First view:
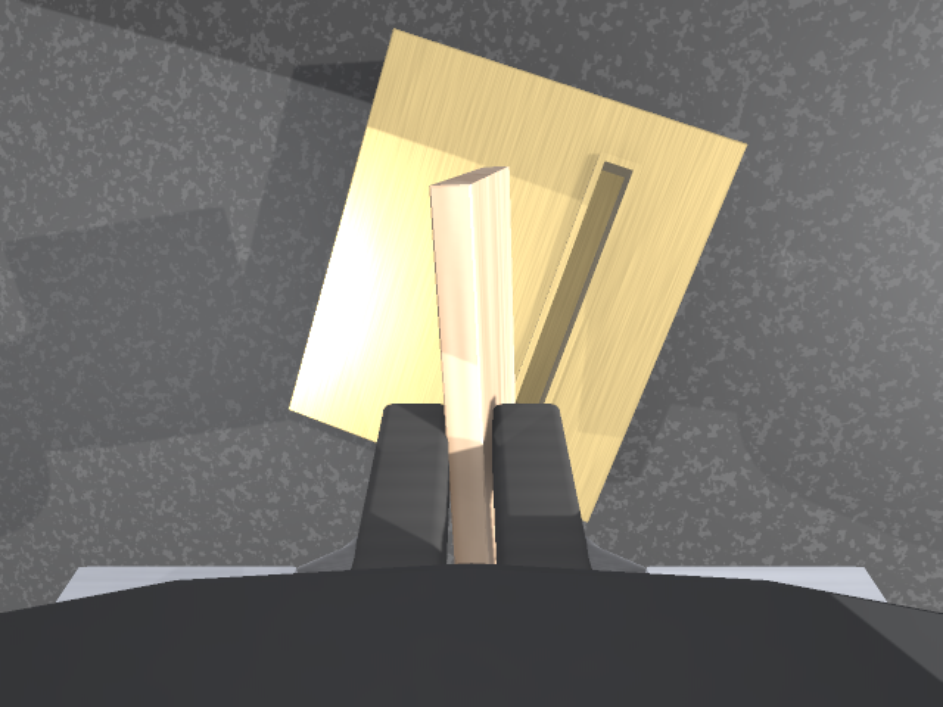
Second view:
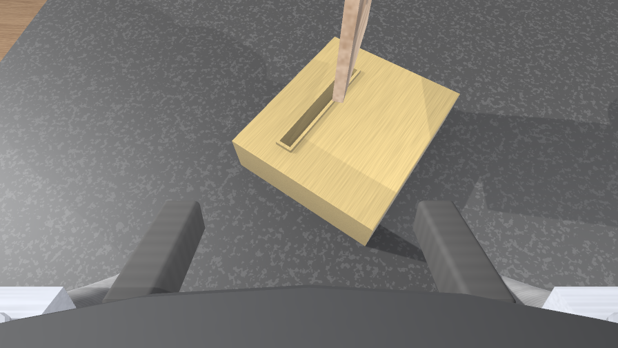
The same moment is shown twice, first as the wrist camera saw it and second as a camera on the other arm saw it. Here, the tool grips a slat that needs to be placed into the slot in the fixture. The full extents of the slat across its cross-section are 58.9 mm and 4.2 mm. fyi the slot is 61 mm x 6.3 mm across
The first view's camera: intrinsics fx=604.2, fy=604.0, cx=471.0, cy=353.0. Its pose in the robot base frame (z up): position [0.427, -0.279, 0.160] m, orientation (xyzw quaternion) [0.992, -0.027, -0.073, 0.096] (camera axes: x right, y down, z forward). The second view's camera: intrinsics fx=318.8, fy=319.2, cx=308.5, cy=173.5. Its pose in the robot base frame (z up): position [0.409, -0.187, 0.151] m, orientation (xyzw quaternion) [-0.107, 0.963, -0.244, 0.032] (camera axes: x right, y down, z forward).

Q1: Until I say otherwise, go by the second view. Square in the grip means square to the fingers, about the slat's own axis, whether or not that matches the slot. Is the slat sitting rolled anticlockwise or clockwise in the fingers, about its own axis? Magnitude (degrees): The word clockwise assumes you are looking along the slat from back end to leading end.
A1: 3° anticlockwise
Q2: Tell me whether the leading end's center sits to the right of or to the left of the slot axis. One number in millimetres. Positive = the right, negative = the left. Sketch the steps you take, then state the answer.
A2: Leading end at x=351, y=58, slot at x=321, y=103
Gap along the axis ≈ 28.6 mm
Pushed straight in, it lands at x=345, y=102
Its miss has a component of 24.4 px to the right
Scale that way ≈ 1.96 px/mm
Offset = 24.4 / 1.96 = 12.4 mm
Final answer: 12.4
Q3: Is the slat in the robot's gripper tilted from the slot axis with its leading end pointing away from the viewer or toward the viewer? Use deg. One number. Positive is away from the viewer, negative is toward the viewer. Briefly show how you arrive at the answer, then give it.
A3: Leading end at x=351, y=58
20 mm back along its center line: x=359, y=11
If it were straight, that would be at x=357, y=15
The difference has a component of 4.7 px away from the viewer
At about 1.69 px/mm, that's 4.7 / 1.69 = 2.8 mm
Its back end leans asin(2.8 / 20) = 8° that way, so its leading end points toward the viewer
Final answer: -8
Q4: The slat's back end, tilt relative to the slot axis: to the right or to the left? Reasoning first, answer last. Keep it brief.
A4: Leading end at x=351, y=58
20 mm back along its center line: x=359, y=11
If it were straight, that would be at x=357, y=15
The difference has a component of 1.9 px to the right
At about 2.66 px/mm, that's 1.9 / 2.66 = 0.7 mm
Its back end leans asin(0.7 / 20) = 2° that way, so its leading end points to the left
Final answer: right
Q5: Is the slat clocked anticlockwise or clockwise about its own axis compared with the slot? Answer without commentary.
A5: anticlockwise
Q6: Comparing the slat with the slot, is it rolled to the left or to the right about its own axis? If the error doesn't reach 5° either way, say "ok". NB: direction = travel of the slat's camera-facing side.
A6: right
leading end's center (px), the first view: x=501, y=338
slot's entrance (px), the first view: x=567, y=302
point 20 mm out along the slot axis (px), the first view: x=569, y=313
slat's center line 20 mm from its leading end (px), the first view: x=488, y=379
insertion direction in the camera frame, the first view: [0.14, -0.19, 0.97]
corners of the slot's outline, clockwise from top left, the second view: x=347, y=65, x=357, y=70, x=290, y=147, x=279, y=140
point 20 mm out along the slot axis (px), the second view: x=322, y=73
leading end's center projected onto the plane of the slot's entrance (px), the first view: x=513, y=316
